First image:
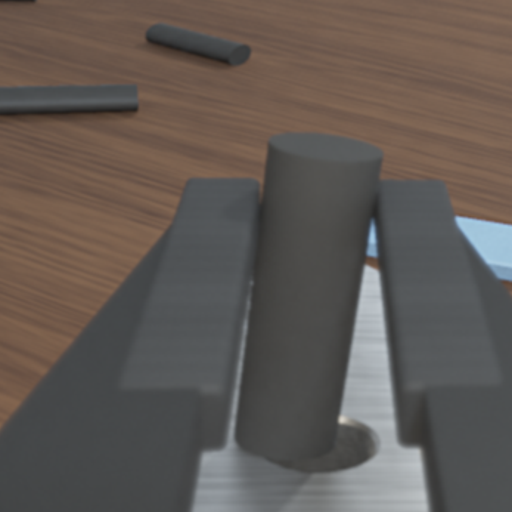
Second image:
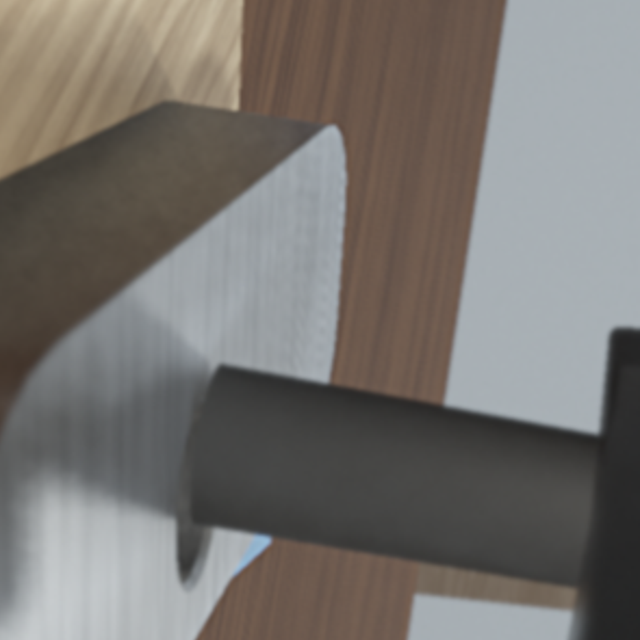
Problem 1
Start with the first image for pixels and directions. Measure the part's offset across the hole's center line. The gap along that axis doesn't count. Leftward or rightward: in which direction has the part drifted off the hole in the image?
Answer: Leftward
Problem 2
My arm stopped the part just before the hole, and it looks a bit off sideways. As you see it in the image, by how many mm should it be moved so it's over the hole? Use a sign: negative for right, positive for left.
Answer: -4.8 mm
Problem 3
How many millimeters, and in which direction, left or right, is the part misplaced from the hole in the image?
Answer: 4.8 mm, left
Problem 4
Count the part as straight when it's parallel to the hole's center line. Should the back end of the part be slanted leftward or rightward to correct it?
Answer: It should be slanted leftward.
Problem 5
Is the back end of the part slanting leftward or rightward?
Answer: It slants rightward.
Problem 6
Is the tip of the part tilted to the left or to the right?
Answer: The tip is tilted to the left.
